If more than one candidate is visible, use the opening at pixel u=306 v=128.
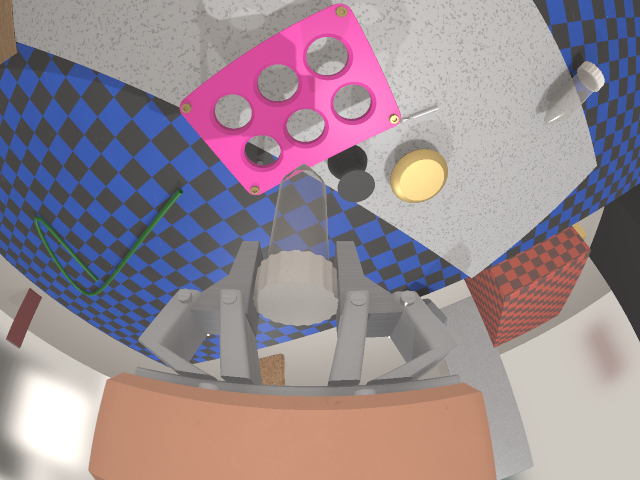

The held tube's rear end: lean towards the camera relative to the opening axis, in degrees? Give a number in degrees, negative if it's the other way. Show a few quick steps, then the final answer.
If it were straight, the held tube would be seen about 29° from end-on
It's seen about 31° from end-on
Its rear end leans 31 - 29 = 2° further from the camera, so its tip points nearer to the camera
Answer: -2
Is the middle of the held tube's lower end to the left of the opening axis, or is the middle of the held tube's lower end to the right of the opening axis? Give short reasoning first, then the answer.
Tip at x=304, y=168, opening at x=306, y=128
Gap along the axis ≈ 23.7 mm
Pushed straight in, it lands at x=302, y=150
Its miss has a component of 5.4 px to the left
Scale that way ≈ 1.66 px/mm
Offset = 5.4 / 1.66 = 3.3 mm
Answer: left
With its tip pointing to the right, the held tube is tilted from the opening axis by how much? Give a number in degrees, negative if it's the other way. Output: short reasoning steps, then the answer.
Tip at x=304, y=168
50 mm back along its center line: x=299, y=231
If it were straight, that would be at x=309, y=228
The difference has a component of 9.5 px to the left
At about 2.48 px/mm, that's 9.5 / 2.48 = 3.8 mm
Its rear end leans asin(3.8 / 50) = 4° that way, so its tip points to the right
Answer: +4
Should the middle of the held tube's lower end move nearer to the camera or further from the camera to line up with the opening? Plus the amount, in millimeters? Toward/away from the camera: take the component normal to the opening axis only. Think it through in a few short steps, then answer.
Tip at x=304, y=168, opening at x=306, y=128
Gap along the axis ≈ 23.7 mm
Pushed straight in, it lands at x=302, y=150
Its miss has a component of 21.5 px further from the camera
Scale that way ≈ 1.5 px/mm
Offset = 21.5 / 1.5 = 14.3 mm
Answer: nearer, 14.3 mm
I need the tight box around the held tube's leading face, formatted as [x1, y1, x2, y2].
[298, 163, 309, 172]
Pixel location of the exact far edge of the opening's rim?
x=307, y=145
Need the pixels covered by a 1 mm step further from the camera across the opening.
1.5
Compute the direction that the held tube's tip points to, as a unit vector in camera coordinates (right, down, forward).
[0.00, -0.72, 0.69]
